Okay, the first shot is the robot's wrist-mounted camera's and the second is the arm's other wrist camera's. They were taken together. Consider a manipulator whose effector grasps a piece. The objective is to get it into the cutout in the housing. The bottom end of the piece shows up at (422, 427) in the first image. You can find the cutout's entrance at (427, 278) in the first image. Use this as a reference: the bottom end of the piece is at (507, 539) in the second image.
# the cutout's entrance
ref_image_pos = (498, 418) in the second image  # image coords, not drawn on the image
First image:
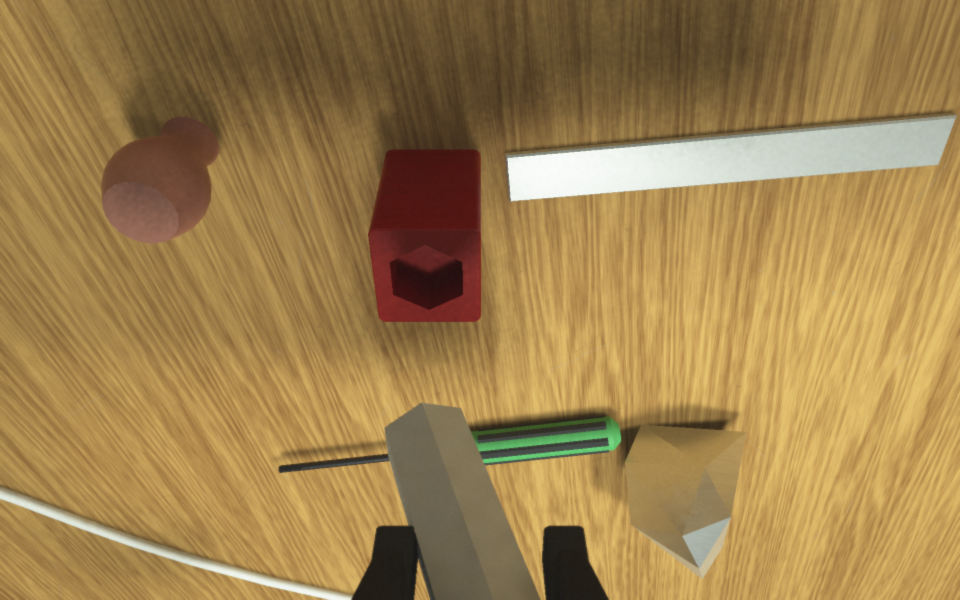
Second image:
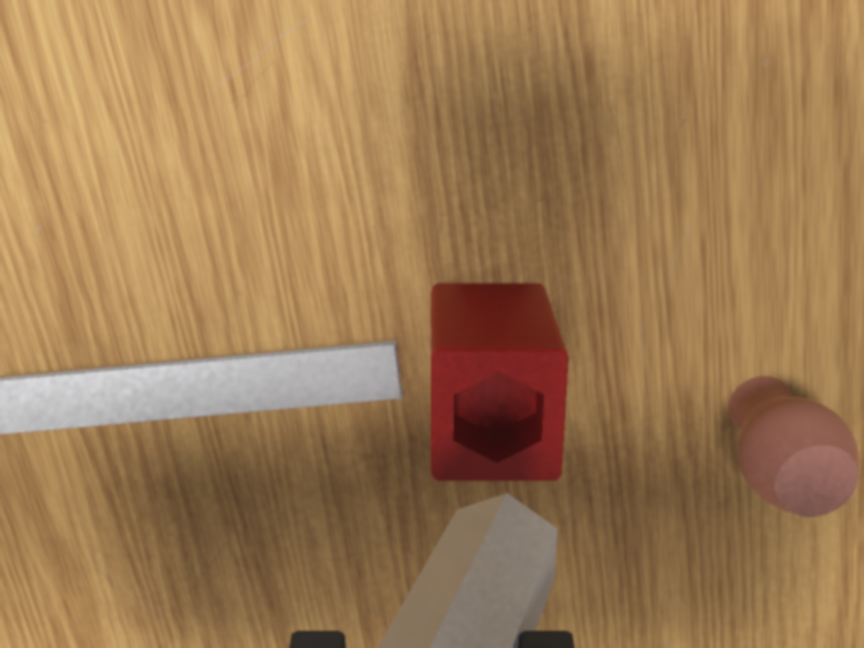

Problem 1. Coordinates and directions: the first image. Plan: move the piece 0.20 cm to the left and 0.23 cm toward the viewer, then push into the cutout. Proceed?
Not yet. Tilt the piece's rear end 19° to the left, pivoting on its tip. Then make that move, and guide it straight in.
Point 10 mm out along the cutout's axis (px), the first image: (424, 304)
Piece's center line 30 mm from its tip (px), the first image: (468, 558)
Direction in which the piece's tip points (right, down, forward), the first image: [-0.32, -0.61, 0.72]
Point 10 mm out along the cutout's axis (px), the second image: (501, 442)
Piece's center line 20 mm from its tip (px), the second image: (470, 621)
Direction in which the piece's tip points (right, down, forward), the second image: [0.32, -0.34, 0.88]
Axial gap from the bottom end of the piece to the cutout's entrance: 4.56 cm
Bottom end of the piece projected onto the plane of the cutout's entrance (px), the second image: (490, 406)
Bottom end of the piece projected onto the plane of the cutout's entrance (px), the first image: (434, 286)
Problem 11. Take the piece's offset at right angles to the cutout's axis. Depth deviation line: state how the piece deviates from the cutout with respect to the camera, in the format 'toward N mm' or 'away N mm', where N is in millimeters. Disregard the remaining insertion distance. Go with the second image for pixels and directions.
toward 2.7 mm
